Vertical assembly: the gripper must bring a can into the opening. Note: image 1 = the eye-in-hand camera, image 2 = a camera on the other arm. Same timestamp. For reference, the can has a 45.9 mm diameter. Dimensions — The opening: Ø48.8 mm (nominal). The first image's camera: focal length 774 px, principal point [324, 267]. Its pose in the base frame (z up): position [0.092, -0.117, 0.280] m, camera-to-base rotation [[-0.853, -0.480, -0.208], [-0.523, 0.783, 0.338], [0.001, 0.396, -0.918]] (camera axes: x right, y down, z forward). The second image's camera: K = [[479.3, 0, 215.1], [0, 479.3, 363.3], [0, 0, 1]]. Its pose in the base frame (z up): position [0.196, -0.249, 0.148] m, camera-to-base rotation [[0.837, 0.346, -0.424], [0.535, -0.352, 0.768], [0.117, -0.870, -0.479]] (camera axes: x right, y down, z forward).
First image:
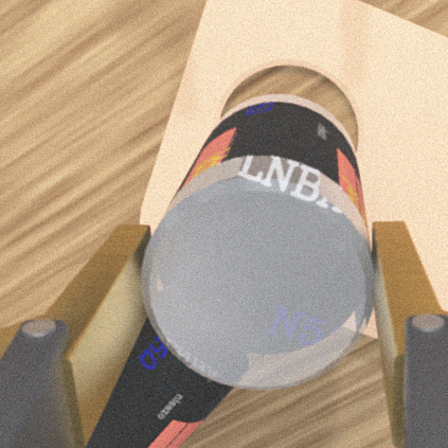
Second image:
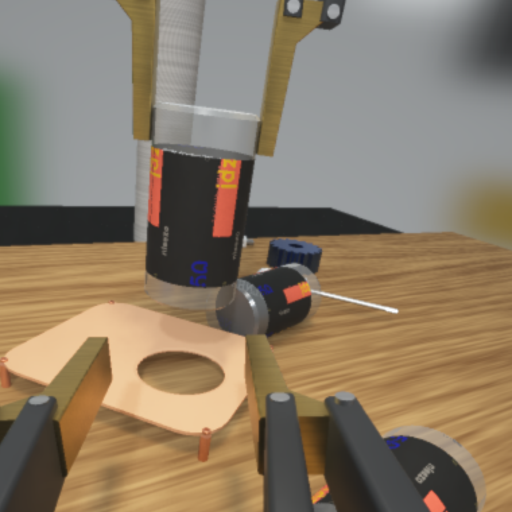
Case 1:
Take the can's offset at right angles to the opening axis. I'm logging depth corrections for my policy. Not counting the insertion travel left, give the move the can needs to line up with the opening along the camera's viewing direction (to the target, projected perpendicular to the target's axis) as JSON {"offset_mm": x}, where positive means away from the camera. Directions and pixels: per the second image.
{"offset_mm": 1}
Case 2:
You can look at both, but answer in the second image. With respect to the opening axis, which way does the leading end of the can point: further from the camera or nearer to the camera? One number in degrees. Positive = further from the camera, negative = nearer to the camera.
0
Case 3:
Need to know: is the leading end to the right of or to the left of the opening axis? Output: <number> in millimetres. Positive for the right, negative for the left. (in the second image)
1
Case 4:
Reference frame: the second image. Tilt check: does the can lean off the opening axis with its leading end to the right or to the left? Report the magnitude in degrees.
0°
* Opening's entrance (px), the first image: [288, 137]
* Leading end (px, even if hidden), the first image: [280, 171]
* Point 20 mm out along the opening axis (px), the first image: [285, 152]
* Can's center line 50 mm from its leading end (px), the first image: [269, 231]
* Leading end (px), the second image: [189, 295]
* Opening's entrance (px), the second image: [181, 369]
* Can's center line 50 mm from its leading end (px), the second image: [199, 192]
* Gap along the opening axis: 44 mm
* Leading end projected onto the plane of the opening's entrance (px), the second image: [182, 370]
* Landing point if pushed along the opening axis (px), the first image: [286, 135]
